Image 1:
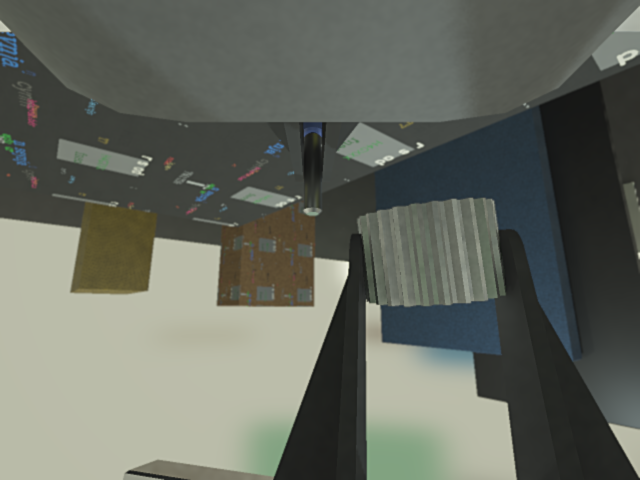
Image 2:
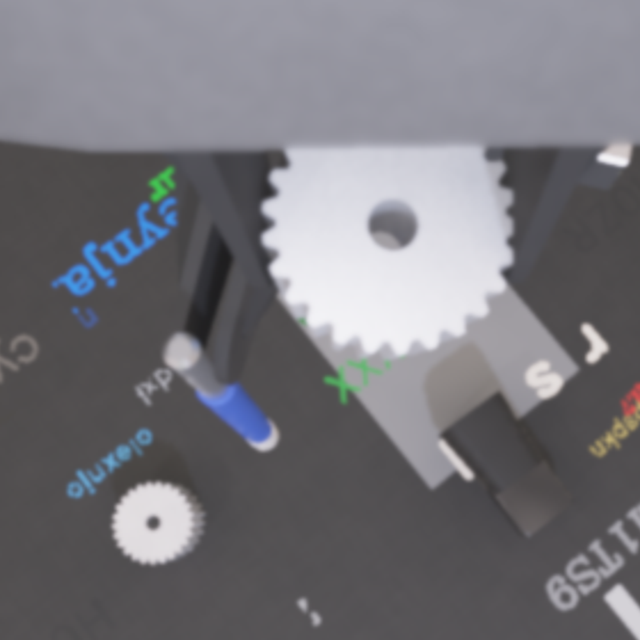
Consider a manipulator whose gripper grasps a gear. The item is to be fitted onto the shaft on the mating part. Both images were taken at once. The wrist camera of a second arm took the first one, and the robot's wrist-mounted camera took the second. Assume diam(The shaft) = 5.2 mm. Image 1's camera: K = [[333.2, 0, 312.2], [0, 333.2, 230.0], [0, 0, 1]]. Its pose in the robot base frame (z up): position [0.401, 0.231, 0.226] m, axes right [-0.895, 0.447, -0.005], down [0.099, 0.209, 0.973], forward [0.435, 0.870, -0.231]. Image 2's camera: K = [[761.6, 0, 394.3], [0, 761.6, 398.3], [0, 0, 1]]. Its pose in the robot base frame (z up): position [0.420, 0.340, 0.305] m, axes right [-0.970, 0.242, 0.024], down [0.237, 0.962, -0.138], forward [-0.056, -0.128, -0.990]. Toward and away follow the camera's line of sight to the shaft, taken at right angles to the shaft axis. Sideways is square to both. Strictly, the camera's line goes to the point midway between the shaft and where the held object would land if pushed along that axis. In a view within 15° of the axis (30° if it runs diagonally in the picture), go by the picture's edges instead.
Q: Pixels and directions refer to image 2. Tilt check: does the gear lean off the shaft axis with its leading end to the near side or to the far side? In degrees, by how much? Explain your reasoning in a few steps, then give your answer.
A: Leading end at (380, 253)
10 mm back along its center line: (386, 240)
If it were straight, that would be at (381, 224)
The difference has a component of 15.7 px to the near side
At about 7.65 px/mm, that's 15.7 / 7.65 = 2.1 mm
Its tail end leans asin(2.1 / 10) = 12° that way, so its leading end points to the far side
Answer: far side, 12°
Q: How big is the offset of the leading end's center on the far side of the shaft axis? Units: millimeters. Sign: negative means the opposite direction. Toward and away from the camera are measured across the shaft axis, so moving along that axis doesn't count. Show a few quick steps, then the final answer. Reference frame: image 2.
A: Image 2: leading end at (380, 253), shaft at (179, 349)
Image 1: leading end at (421, 211), shaft at (312, 213)
Let g be the gap along the axis, d the offset away from image 2's camera, and s the offset to the right in image 2
s ≈ 30.6 mm
In image 2 it looks -8.5 mm out along the axis: 0.33 g + 0.86 d - 0.39 s = -8.5
In image 1 it looks -0.5 mm out along the axis: 0.95 g - 0.27 d - 0.18 s = -0.5
Solving: g = 5.8 mm, d = 1.8 mm
Answer: 1.8
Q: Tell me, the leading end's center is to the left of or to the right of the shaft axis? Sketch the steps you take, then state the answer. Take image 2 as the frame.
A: Leading end at (380, 253), shaft at (179, 349)
Gap along the axis ≈ 5.7 mm
Pushed straight on, it lands at (379, 268)
Its miss has a component of 215.4 px right
Scale that way ≈ 7.03 px/mm
Offset = 215.4 / 7.03 = 30.6 mm
Answer: right
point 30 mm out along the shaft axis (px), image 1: (312, 323)
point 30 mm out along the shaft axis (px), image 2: (109, 277)
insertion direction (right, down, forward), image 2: [-0.04, 0.18, 0.98]
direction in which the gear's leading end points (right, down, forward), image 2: [-0.09, -0.02, 1.00]
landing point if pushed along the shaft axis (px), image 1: (419, 188)
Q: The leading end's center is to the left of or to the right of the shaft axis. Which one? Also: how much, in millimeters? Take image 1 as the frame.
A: right, 27.2 mm
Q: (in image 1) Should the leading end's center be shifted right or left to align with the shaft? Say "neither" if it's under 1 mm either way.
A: left
